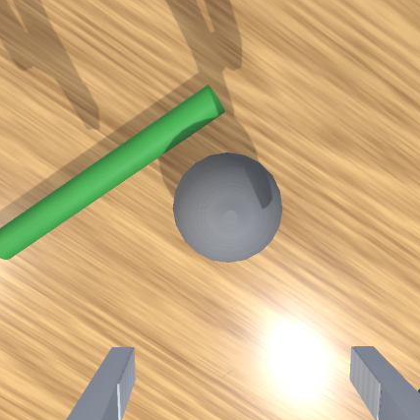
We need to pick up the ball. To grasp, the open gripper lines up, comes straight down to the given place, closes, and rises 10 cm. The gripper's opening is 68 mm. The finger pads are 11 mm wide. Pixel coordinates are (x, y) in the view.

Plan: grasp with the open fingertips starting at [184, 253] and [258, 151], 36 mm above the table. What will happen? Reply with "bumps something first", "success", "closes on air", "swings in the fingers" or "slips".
success
